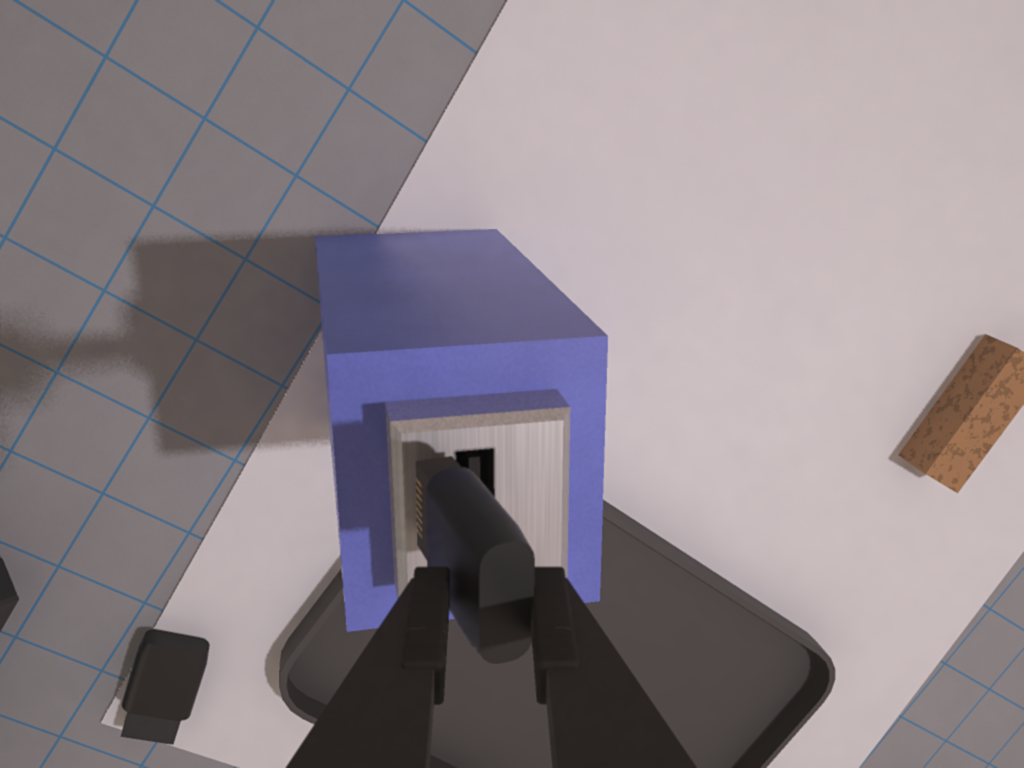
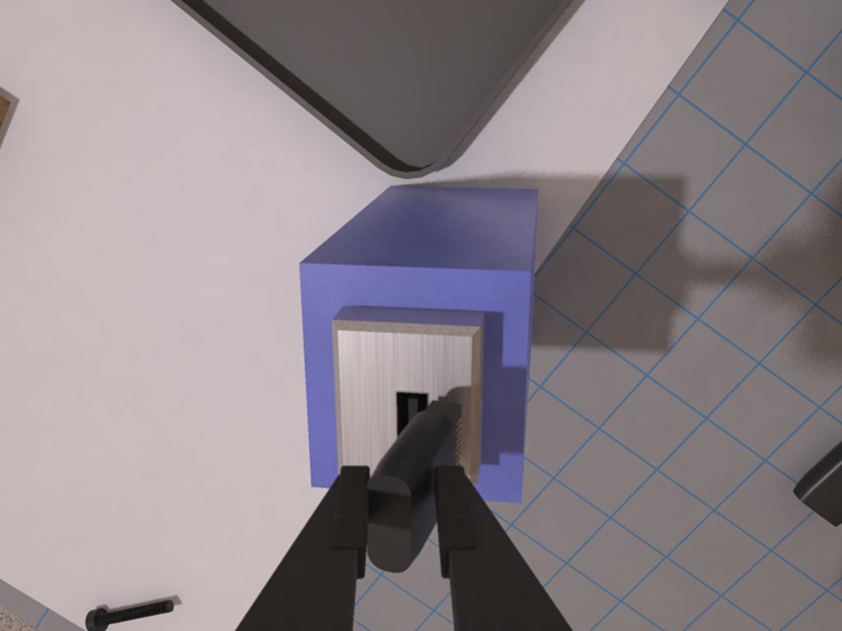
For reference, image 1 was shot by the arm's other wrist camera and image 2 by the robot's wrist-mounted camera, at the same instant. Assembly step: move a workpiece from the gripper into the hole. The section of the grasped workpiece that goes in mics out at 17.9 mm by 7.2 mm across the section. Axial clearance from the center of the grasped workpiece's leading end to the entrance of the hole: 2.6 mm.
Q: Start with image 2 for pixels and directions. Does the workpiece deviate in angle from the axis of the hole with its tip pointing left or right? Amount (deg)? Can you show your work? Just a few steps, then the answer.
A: Tip at [446, 436]
30 mm back along its center line: [404, 501]
If it were straight, that would be at [428, 503]
The difference has a component of 23.3 px left
At about 4.93 px/mm, that's 23.3 / 4.93 = 4.7 mm
Its back end leans asin(4.7 / 30) = 9° that way, so its tip points right
Answer: Right, 9 degrees
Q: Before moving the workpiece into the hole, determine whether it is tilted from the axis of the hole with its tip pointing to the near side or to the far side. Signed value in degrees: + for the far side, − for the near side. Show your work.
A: If it were straight, the workpiece would be seen about 28° from end-on
It's seen about 32° from end-on
Its back end leans 32 - 28 = 4° to the far side, so its tip points to the near side
Answer: -4
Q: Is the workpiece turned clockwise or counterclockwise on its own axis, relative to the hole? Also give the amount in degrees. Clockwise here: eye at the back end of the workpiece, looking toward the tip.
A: Clockwise, 1 degree
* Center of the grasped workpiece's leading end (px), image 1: [434, 500]
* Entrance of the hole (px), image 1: [475, 492]
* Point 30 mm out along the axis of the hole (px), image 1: [506, 569]
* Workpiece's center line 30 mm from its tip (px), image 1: [487, 576]
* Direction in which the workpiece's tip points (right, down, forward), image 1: [-0.37, -0.31, 0.88]
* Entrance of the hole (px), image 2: [412, 427]
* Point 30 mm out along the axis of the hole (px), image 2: [388, 491]
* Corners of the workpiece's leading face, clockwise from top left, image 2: [432, 399], [462, 404], [459, 471], [431, 466]
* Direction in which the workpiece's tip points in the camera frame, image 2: [0.31, -0.31, 0.90]
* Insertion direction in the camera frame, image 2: [0.15, -0.31, 0.94]
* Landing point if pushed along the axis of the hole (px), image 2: [447, 431]
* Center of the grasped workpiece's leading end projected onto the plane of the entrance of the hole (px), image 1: [432, 494]
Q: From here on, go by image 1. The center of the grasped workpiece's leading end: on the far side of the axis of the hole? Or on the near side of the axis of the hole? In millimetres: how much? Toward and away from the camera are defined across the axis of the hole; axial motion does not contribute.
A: Near side, 2.7 mm
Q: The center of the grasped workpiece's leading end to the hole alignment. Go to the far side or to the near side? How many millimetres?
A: Far side, 2.7 mm
